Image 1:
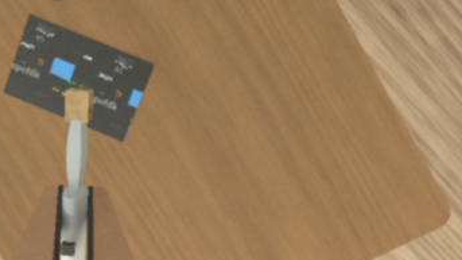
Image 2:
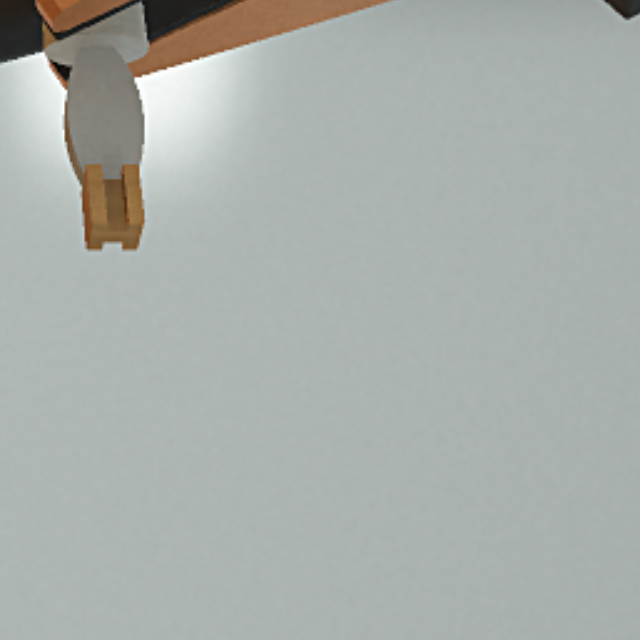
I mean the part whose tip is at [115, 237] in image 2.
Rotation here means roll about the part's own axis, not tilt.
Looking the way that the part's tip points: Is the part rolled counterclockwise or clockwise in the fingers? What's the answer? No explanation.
Counterclockwise
